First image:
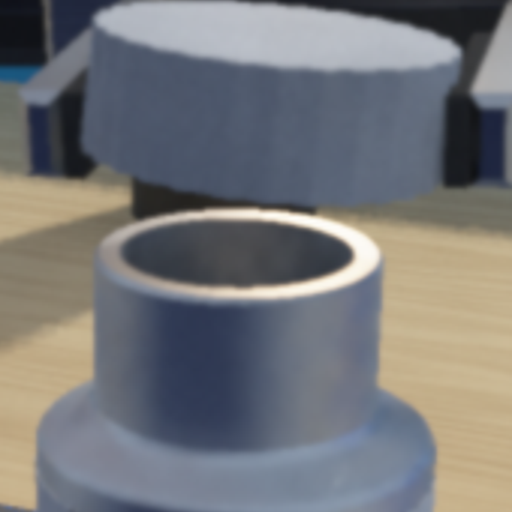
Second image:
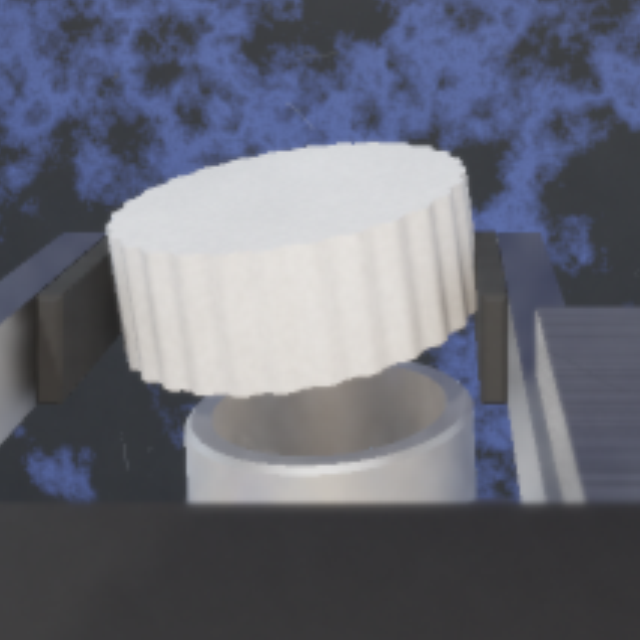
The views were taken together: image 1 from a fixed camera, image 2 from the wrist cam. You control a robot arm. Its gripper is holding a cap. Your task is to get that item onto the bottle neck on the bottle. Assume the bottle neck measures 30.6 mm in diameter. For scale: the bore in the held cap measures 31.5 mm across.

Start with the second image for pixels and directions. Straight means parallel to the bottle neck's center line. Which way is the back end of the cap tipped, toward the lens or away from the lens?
Toward the lens
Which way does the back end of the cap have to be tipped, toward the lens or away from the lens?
Away from the lens
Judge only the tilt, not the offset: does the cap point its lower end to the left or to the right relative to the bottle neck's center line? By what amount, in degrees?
right, 5.1°
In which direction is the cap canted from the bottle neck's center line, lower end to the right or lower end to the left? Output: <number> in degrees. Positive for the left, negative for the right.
-5.1
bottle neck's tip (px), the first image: (236, 251)
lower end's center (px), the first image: (259, 158)
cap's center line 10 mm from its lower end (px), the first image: (270, 65)
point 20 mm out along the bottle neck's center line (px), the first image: (241, 68)
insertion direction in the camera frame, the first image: [0.04, 0.94, 0.34]
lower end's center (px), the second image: (306, 315)
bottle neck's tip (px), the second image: (330, 405)
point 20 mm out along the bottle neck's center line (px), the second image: (321, 219)
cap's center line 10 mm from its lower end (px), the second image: (293, 223)
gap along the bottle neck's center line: 10.1 mm
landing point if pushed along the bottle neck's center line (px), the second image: (310, 410)
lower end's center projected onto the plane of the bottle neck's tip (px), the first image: (257, 249)
